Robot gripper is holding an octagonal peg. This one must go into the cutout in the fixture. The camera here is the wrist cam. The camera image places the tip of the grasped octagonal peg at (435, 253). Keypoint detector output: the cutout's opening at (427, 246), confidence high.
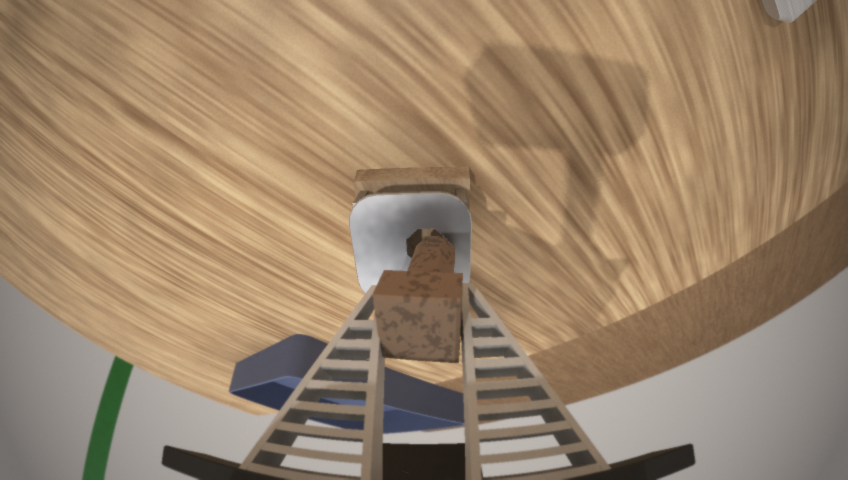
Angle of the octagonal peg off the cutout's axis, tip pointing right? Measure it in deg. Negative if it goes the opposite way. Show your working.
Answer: Tip at (435, 253)
30 mm back along its center line: (424, 303)
If it were straight, that would be at (434, 309)
The difference has a component of 10.1 px left
At about 3.66 px/mm, that's 10.1 / 3.66 = 2.8 mm
Its rear end leans asin(2.8 / 30) = 5° that way, so its tip points right
=> 5
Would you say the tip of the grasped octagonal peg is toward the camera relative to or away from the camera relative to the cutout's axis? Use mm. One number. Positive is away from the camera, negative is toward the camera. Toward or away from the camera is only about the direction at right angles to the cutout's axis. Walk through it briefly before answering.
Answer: Tip at (435, 253), cutout at (427, 246)
Gap along the axis ≈ 0.9 mm
Pushed straight in, it lands at (435, 252)
Its miss has a component of 5.2 px away from the camera
Scale that way ≈ 2.48 px/mm
Offset = 5.2 / 2.48 = 2.1 mm
=> 2.1
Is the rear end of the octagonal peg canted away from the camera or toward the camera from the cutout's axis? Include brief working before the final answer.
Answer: Tip at (435, 253)
30 mm back along its center line: (424, 303)
If it were straight, that would be at (434, 309)
The difference has a component of 4.8 px toward the camera
At about 2.81 px/mm, that's 4.8 / 2.81 = 1.7 mm
Its rear end leans asin(1.7 / 30) = 3° that way, so its tip points away from the camera
=> toward
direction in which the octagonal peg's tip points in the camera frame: [0.13, -0.41, 0.90]
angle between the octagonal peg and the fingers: 28°
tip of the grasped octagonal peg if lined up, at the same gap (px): (426, 248)
